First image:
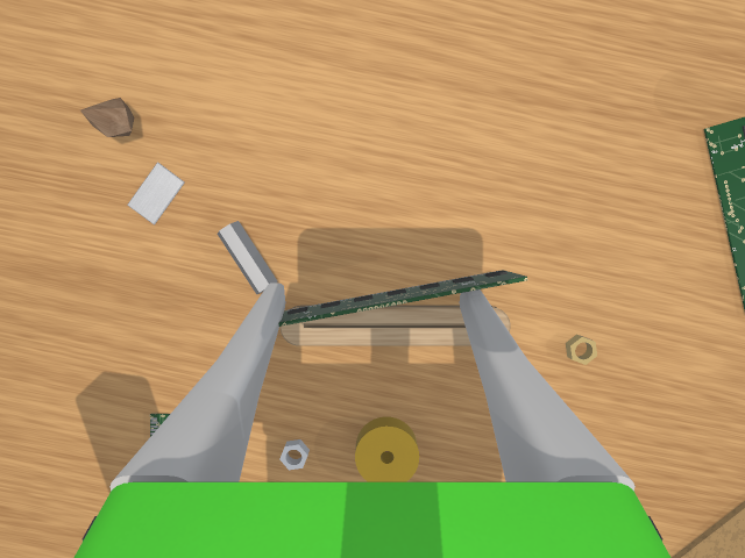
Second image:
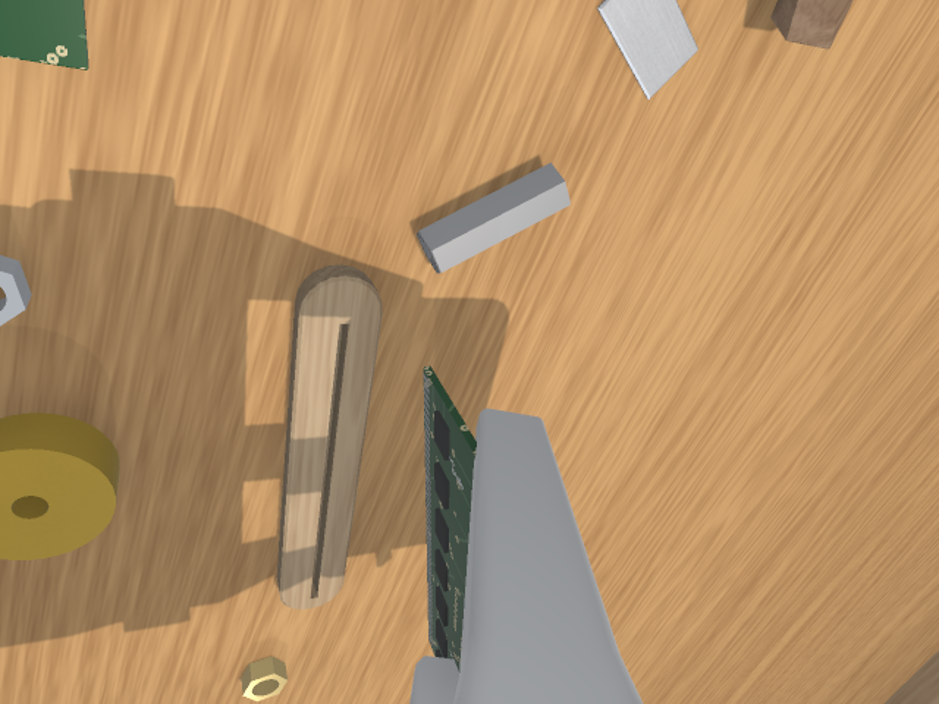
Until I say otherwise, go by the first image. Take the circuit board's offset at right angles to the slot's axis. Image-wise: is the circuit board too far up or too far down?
Too far up
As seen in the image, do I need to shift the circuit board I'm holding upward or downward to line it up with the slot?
downward
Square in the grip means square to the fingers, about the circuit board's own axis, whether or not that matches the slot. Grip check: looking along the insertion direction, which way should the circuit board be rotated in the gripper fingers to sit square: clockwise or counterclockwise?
Clockwise
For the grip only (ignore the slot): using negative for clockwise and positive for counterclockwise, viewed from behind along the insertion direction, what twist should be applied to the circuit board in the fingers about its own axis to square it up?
-11°
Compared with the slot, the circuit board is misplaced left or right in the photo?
Left
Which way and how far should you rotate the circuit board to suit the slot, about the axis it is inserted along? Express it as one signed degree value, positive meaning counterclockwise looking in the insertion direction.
-11°
